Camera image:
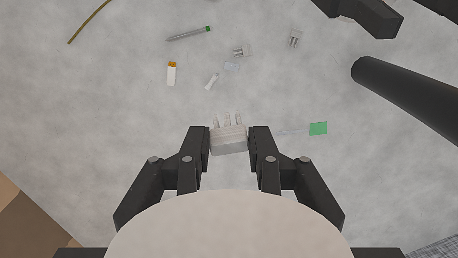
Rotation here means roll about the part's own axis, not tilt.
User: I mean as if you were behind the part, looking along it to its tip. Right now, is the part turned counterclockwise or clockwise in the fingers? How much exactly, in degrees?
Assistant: 10° counterclockwise
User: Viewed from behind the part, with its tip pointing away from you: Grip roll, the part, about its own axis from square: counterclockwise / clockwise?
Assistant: Counterclockwise
